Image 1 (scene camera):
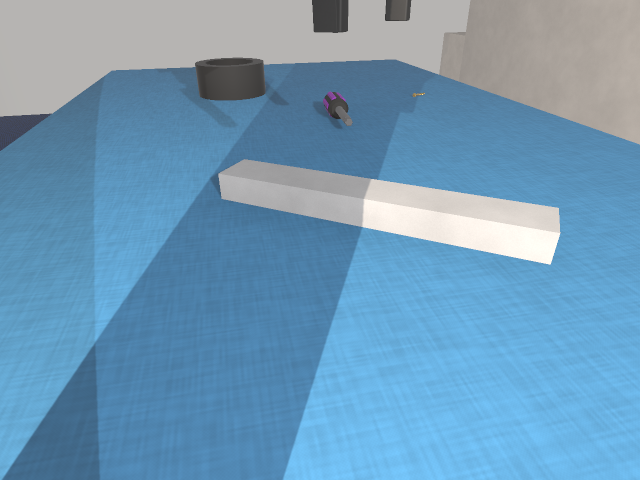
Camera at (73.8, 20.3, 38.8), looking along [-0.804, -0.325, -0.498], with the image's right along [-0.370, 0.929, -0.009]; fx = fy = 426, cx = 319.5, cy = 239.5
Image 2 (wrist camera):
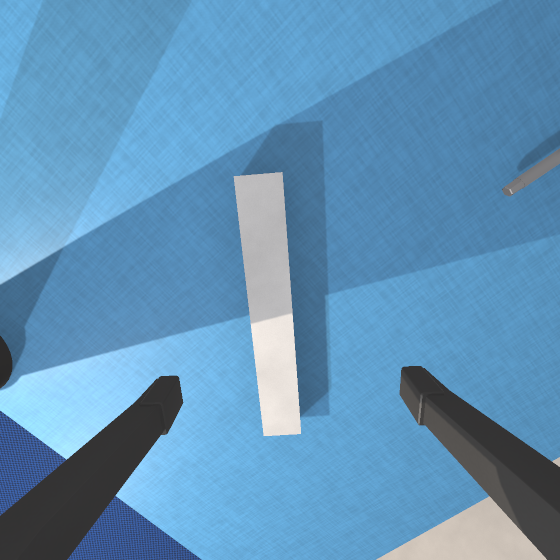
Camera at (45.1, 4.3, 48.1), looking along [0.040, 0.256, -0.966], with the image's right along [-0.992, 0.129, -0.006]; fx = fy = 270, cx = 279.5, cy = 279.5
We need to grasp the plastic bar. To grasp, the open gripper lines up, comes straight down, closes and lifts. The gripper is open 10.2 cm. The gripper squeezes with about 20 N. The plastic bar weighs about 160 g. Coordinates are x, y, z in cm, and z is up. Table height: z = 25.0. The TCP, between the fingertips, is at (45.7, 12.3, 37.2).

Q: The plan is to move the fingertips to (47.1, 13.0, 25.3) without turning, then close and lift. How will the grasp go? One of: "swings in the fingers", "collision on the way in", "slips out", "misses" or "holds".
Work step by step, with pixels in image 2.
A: Open fingertips: (215, 312) and (329, 307)
Their height above the table: 0.3 cm
Way in: clear.
The fingers overlap it by 1.8 cm from their tips.
Width at the pads: 3.5 cm
Once gripped, the pads press on it head-on.
Weight: about 160 g
Center of mass: (272, 317), 0.4 cm horizontally from the middle of where it's gripped
The pads can hold that.
Answer: holds

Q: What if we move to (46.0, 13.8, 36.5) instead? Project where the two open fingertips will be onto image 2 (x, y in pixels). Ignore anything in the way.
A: (186, 406) and (388, 399)

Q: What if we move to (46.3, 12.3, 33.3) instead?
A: (194, 349) and (362, 342)

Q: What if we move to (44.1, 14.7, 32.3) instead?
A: (239, 370) and (394, 364)

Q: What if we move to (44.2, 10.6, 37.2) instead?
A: (205, 353) and (432, 344)
